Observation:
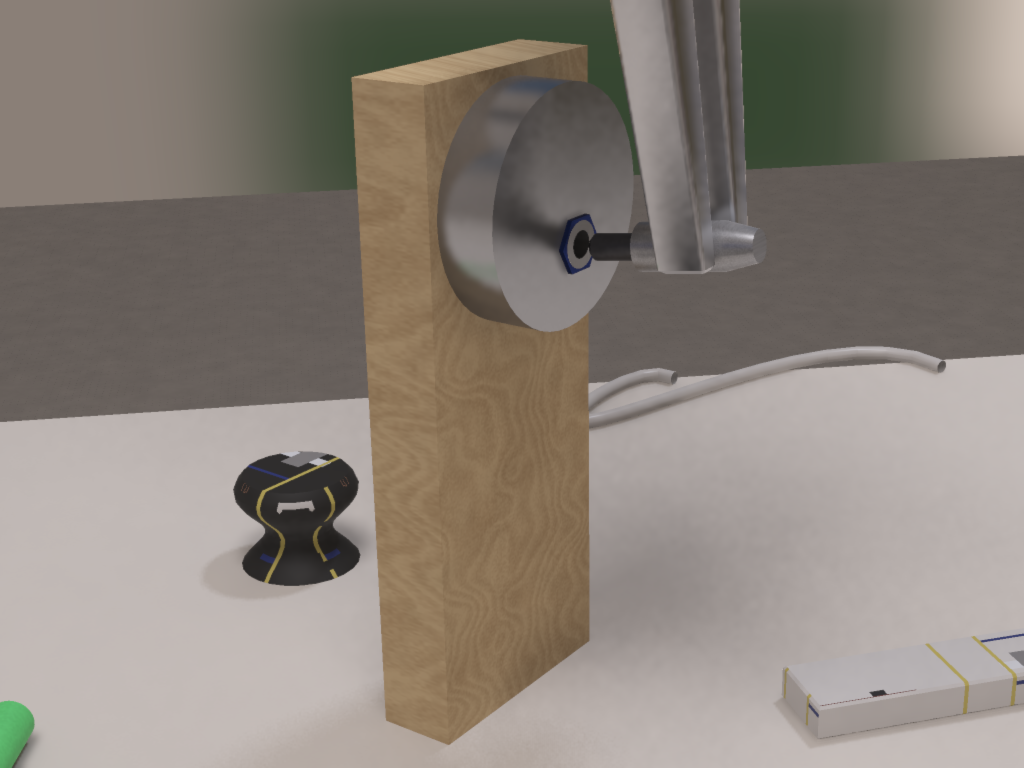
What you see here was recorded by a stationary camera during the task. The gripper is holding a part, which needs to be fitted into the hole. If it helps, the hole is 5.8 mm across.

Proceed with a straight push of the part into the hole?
Not yet. Swing the part's rear end 8.6° down in the image, pivoting on its tip. Then slide it straight in.

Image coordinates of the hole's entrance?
(581,244)

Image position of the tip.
(593,247)

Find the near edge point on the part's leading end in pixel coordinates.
(588,246)

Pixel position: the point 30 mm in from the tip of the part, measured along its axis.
(730,246)

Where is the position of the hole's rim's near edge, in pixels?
(573,243)

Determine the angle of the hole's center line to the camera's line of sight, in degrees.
57.6°

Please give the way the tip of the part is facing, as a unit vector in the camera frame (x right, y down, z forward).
[-0.84, -0.04, 0.54]

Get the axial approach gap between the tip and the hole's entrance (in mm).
3.0 mm

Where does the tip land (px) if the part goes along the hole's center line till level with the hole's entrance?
(581,244)
